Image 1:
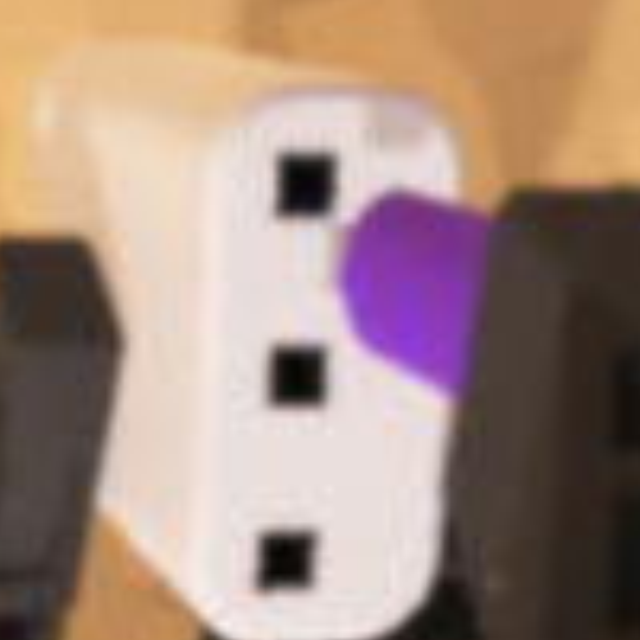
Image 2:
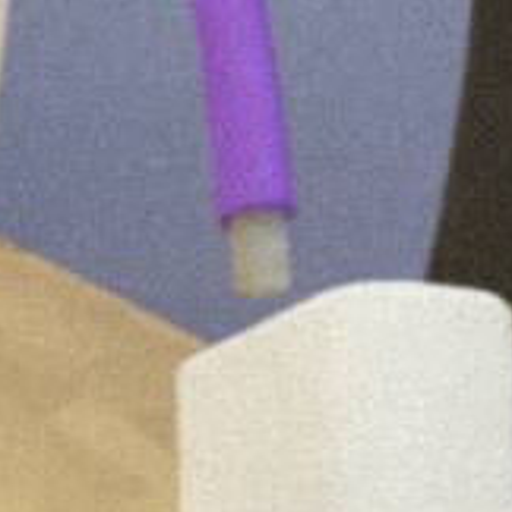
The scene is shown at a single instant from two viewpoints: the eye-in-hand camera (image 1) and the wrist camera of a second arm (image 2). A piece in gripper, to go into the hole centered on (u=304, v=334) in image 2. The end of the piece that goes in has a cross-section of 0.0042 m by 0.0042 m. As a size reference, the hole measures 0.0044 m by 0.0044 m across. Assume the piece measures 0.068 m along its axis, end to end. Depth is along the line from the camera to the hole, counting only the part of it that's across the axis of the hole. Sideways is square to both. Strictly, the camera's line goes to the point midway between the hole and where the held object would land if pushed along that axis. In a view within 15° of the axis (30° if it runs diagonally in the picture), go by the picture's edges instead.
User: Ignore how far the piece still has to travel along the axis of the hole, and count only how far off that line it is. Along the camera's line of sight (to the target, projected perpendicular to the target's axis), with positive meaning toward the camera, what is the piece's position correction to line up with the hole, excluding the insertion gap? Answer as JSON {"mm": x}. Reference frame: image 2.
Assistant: {"mm": 8.7}
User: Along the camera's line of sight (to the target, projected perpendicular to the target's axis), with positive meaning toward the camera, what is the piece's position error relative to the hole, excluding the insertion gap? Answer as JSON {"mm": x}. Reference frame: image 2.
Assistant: {"mm": -8.7}
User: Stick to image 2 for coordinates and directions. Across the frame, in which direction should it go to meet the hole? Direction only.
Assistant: right
